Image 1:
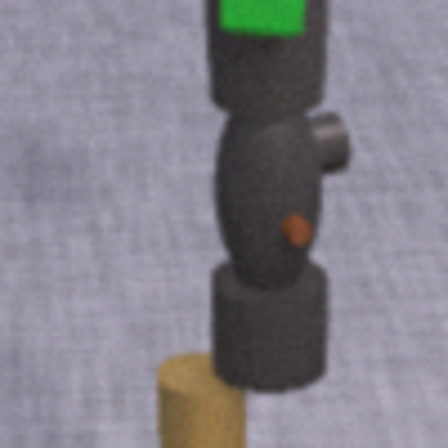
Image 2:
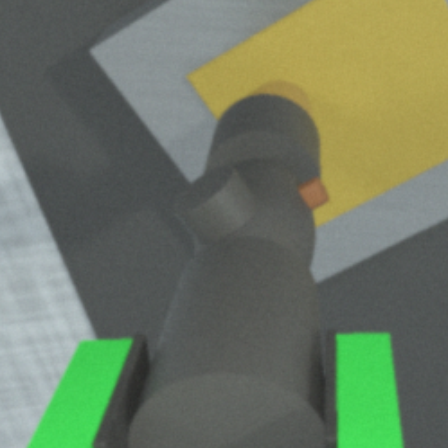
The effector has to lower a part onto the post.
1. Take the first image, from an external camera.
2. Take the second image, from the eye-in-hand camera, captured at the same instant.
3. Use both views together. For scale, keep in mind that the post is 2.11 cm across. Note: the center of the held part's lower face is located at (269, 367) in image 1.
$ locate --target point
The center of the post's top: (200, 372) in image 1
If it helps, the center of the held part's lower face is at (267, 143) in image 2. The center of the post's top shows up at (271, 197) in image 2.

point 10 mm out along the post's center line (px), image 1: (199, 333)
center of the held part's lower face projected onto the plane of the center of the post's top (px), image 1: (269, 372)
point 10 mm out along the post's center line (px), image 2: (270, 215)
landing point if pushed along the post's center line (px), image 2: (267, 141)
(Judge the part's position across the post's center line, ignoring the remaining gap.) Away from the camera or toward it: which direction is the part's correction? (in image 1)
Away from the camera.
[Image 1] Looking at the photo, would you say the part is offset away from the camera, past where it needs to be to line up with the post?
No
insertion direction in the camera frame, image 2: [-0.03, -0.54, 0.84]
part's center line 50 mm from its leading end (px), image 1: (267, 168)
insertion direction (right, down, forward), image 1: [0.02, 0.92, 0.38]
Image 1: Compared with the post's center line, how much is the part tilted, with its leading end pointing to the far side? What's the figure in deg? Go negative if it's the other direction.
0
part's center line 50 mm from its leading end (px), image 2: (254, 247)
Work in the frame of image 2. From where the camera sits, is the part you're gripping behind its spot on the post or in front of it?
In front
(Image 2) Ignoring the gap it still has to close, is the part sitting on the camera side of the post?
Yes
